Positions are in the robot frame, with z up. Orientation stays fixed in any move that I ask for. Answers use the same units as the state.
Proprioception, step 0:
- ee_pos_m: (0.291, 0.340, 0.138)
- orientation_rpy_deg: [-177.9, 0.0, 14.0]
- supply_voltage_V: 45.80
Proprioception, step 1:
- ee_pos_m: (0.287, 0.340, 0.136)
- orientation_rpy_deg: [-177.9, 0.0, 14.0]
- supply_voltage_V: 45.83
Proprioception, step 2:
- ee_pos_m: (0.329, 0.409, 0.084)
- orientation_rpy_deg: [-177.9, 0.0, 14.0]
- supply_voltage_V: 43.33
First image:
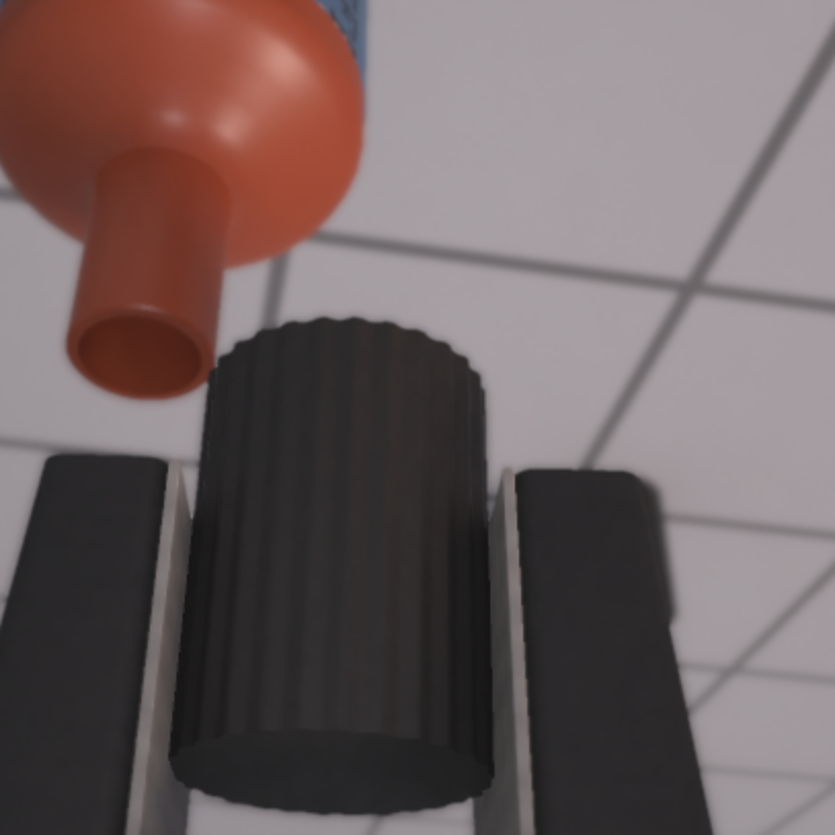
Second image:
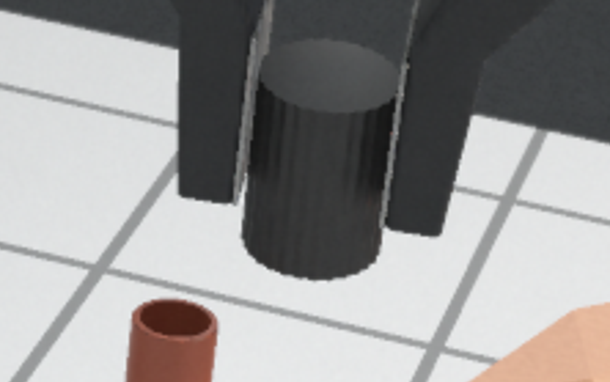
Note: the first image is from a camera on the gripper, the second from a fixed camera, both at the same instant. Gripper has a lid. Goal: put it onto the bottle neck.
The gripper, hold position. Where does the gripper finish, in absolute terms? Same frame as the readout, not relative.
(0.329, 0.409, 0.084)

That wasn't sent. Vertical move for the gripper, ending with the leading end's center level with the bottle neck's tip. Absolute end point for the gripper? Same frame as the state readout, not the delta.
(0.329, 0.409, 0.075)

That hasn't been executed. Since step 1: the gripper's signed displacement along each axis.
(0.042, 0.069, -0.052)

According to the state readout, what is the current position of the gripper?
(0.329, 0.409, 0.084)

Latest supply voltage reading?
43.33 V
